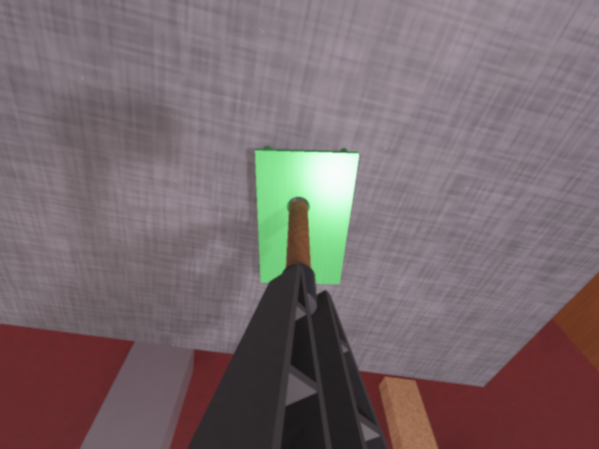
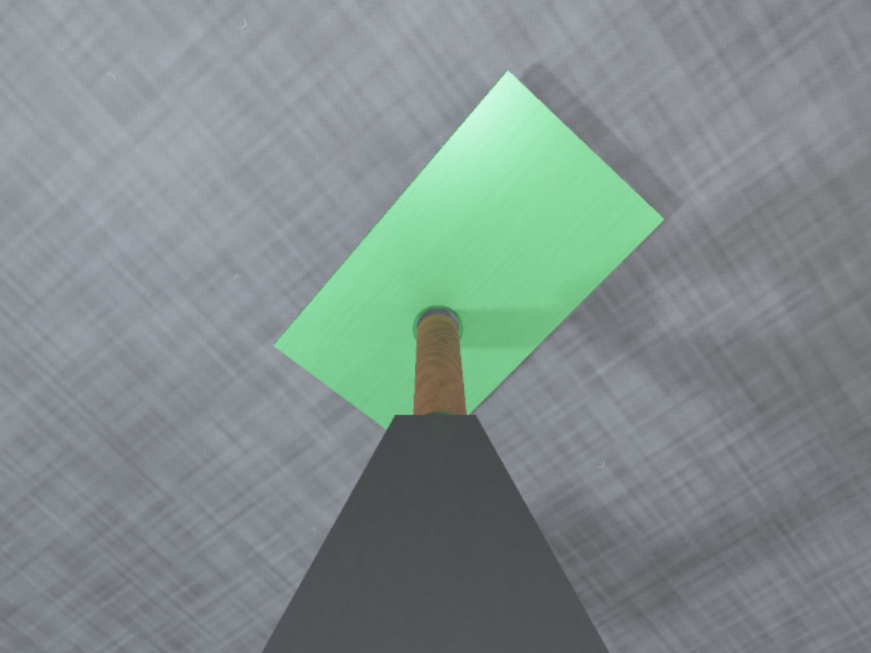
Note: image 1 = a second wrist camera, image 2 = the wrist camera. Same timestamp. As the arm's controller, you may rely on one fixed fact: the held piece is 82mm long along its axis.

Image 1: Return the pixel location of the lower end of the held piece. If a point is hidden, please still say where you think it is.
(298, 208)
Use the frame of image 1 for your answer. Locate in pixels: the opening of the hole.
(298, 206)
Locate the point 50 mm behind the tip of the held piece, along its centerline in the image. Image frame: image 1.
(298, 258)
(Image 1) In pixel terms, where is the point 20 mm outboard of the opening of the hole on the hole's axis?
(298, 223)
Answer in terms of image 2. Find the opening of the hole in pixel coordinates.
(437, 329)
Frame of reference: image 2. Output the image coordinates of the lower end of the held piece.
(437, 332)
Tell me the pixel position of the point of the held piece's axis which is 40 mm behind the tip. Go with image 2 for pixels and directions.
(439, 393)
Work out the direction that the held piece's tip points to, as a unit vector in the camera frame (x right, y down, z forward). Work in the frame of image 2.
[-0.01, -0.37, 0.93]
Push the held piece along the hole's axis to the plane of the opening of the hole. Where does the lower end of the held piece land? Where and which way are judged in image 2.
(437, 329)
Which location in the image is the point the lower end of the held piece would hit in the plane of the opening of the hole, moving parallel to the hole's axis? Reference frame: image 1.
(298, 206)
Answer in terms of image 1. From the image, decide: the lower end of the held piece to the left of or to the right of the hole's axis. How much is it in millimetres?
0.0 mm
